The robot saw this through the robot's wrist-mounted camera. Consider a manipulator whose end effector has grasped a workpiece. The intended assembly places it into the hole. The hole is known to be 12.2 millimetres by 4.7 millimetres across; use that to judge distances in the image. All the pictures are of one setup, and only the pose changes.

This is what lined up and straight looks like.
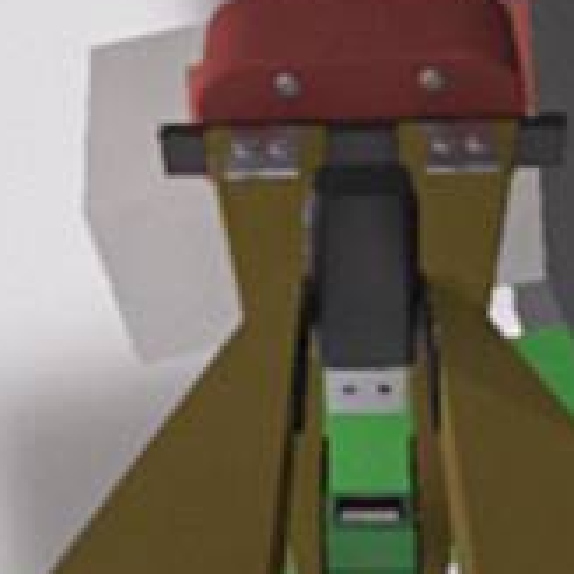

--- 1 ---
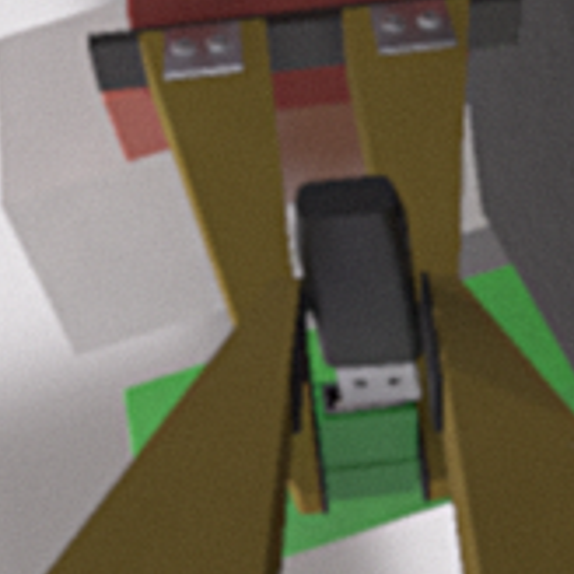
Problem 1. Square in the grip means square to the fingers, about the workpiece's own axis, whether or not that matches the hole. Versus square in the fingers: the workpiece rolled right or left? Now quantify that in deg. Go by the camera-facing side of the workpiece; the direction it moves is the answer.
0°
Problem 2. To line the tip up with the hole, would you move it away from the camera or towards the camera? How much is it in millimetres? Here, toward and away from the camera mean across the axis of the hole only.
towards, 0.1 mm
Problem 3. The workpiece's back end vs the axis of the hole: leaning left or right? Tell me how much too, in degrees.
left, 5°
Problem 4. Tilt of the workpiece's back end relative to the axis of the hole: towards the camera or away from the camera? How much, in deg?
towards, 5°
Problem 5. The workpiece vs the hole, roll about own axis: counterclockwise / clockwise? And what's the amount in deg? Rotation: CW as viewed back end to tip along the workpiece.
clockwise, 6°
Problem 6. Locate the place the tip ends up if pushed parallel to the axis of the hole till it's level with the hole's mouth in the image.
(381, 393)

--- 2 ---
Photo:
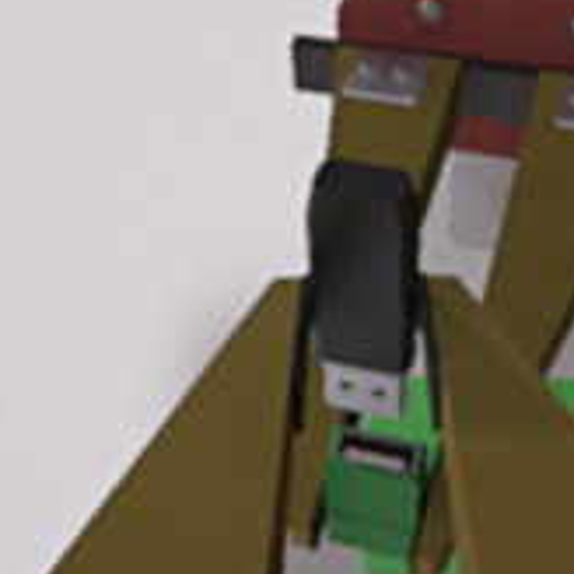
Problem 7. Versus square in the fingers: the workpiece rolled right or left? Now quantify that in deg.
left, 17°
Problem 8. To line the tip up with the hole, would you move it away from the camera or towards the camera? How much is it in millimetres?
towards, 3.9 mm
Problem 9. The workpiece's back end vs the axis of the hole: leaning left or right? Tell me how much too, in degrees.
0°
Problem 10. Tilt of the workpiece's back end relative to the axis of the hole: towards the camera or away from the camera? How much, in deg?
0°
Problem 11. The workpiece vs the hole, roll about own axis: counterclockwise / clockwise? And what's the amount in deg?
0°
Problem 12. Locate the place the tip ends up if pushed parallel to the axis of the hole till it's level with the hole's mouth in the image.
(367, 431)

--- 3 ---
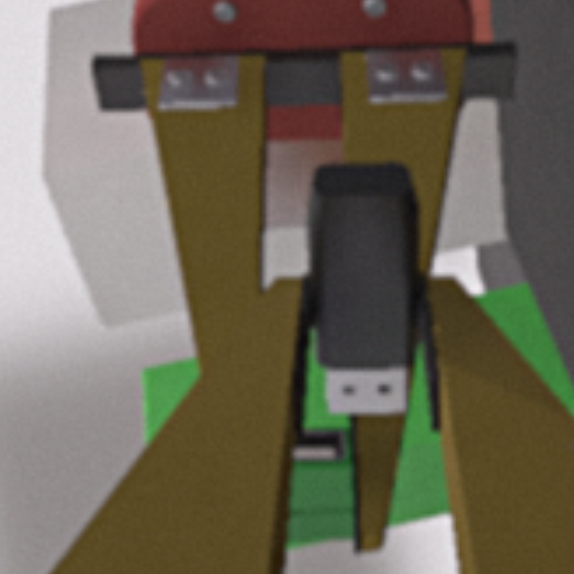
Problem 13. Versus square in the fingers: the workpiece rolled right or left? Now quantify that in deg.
0°
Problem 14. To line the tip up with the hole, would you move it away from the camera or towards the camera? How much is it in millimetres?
away, 0.5 mm
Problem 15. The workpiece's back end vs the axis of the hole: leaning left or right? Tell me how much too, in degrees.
left, 1°
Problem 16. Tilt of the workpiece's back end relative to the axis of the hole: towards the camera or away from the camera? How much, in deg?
away, 2°
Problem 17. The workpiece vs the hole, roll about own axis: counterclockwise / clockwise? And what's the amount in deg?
clockwise, 1°
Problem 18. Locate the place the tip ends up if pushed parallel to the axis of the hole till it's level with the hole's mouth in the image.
(366, 446)

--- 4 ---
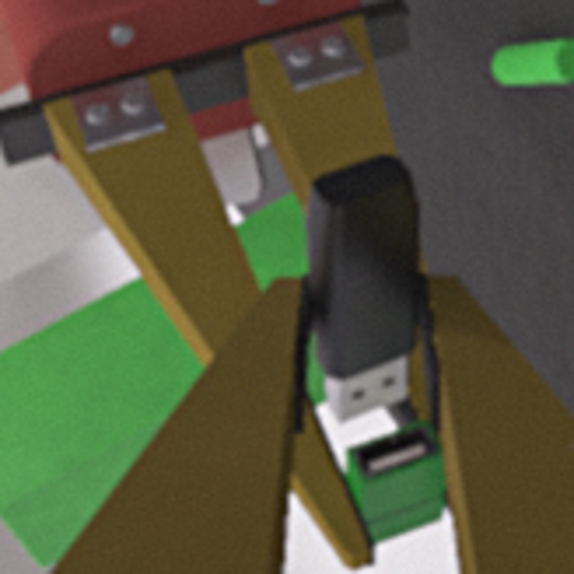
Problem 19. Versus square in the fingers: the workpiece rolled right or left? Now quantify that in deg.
right, 27°
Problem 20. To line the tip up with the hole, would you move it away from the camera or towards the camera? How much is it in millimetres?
away, 0.4 mm
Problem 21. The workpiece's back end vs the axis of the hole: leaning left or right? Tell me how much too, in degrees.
0°
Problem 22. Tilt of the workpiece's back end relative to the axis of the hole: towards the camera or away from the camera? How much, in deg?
away, 6°
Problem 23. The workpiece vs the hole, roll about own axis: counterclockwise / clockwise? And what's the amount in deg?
counterclockwise, 6°
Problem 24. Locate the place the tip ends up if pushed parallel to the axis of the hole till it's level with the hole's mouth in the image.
(368, 453)

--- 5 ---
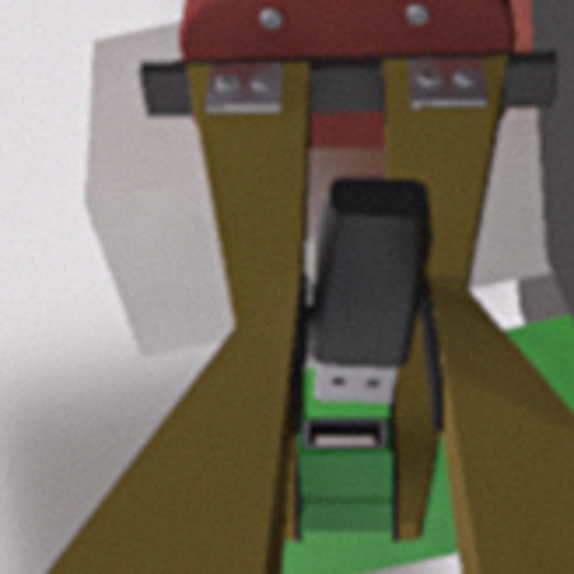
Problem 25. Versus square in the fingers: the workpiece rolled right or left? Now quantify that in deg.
0°
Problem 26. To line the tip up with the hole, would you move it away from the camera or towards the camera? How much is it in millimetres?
away, 1.8 mm
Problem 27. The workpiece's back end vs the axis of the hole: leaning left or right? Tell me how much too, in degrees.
right, 5°
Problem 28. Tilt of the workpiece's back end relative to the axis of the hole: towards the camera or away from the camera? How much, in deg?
towards, 7°
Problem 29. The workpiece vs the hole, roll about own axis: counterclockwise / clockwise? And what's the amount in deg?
0°
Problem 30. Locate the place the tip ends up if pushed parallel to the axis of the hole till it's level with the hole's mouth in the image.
(354, 441)

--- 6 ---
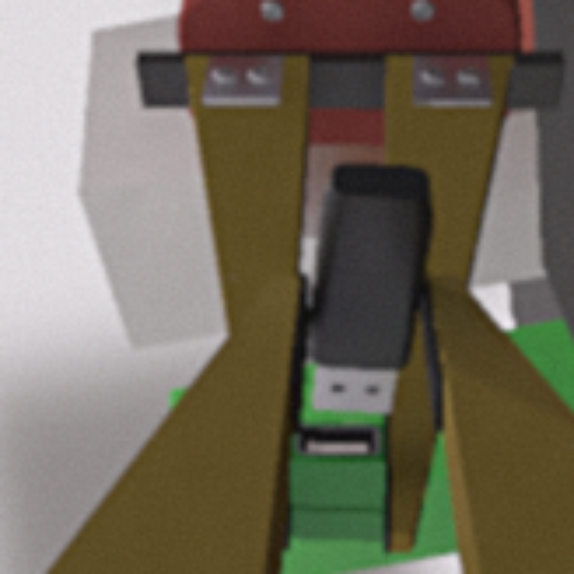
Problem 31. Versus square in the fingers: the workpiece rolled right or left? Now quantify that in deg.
0°
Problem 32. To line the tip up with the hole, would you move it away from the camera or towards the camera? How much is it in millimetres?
towards, 0.7 mm
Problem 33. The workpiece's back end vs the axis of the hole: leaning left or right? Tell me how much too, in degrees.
right, 5°
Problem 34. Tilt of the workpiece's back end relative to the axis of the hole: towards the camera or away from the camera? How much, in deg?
0°
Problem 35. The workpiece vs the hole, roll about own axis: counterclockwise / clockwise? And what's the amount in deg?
counterclockwise, 1°
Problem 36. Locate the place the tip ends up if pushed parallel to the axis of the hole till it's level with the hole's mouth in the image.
(351, 436)

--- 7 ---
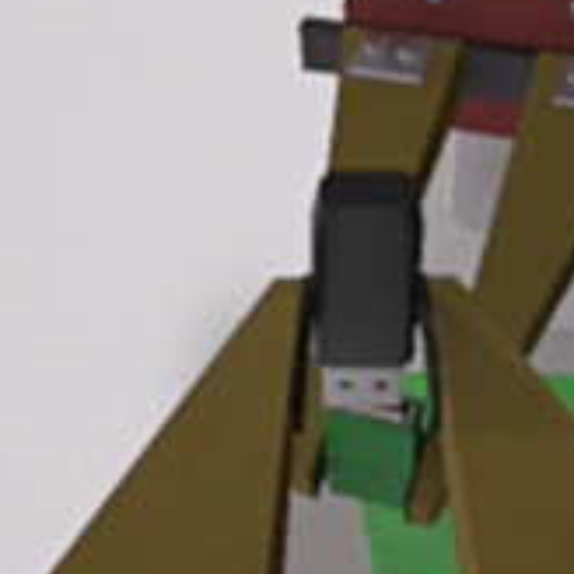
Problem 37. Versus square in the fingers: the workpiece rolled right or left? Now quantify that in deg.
0°
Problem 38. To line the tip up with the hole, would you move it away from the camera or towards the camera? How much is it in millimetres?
away, 6.0 mm
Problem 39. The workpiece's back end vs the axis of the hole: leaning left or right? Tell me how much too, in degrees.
right, 2°
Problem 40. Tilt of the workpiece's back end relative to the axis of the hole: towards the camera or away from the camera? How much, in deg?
towards, 4°
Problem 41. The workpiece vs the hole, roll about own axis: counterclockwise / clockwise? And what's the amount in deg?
counterclockwise, 17°
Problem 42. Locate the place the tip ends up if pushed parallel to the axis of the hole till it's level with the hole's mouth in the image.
(363, 432)
